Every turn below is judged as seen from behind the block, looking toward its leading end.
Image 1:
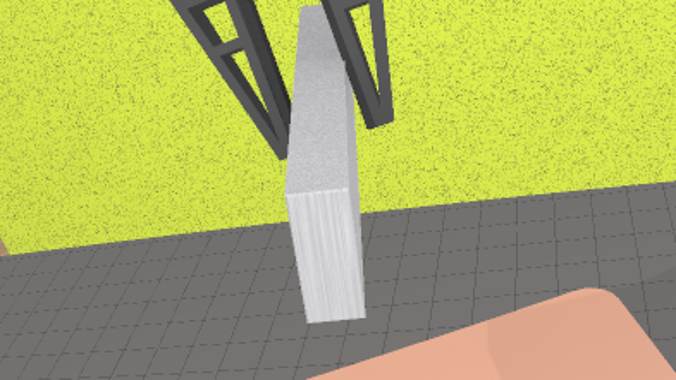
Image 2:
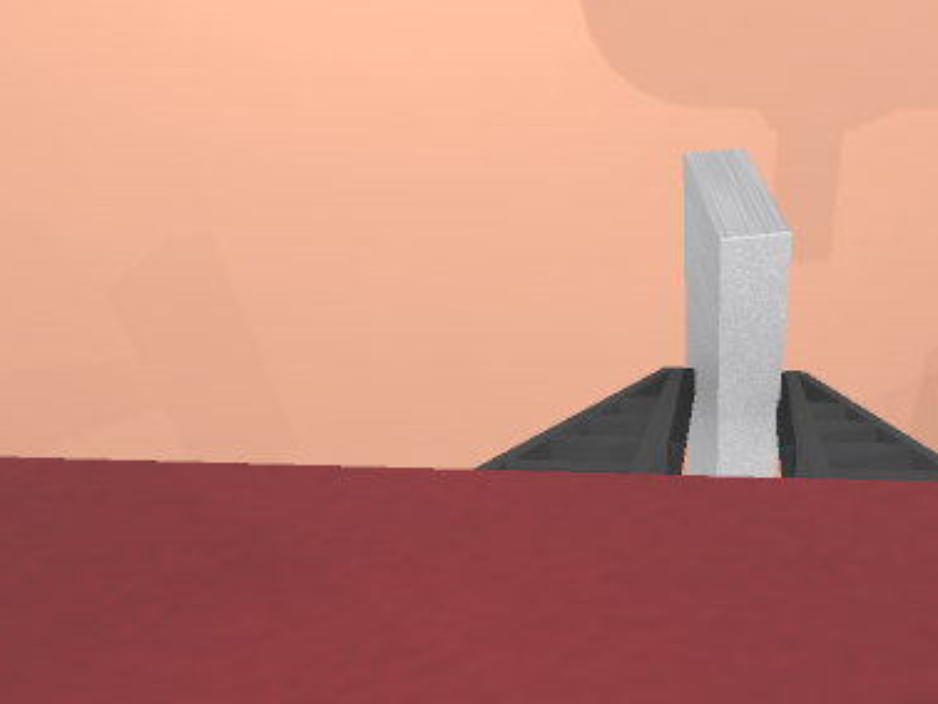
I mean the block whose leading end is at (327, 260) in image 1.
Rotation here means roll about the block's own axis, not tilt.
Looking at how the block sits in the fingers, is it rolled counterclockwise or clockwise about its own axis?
counterclockwise
